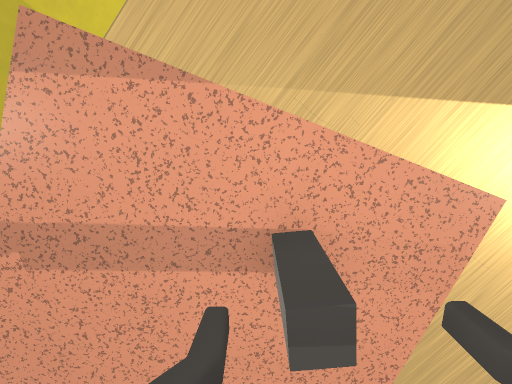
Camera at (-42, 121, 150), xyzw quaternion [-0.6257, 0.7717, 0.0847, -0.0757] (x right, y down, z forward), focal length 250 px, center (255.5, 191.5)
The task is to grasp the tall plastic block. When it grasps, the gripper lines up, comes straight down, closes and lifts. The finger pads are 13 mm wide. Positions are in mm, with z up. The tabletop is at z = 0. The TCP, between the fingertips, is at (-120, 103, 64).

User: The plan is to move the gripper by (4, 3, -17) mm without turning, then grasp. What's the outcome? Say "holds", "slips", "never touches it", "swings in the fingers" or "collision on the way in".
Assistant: holds
